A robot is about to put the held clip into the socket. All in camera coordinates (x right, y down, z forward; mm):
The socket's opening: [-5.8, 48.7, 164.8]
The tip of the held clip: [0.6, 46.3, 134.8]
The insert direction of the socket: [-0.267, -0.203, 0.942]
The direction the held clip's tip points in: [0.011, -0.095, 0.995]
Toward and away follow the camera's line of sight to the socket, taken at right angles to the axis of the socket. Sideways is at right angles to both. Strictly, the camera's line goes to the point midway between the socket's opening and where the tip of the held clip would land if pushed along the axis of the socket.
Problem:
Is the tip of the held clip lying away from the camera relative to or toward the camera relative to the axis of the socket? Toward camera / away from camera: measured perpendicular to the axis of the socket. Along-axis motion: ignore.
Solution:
toward
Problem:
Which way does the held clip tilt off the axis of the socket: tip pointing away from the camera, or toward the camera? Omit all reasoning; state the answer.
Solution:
away
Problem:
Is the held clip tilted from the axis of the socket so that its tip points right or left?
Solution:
right
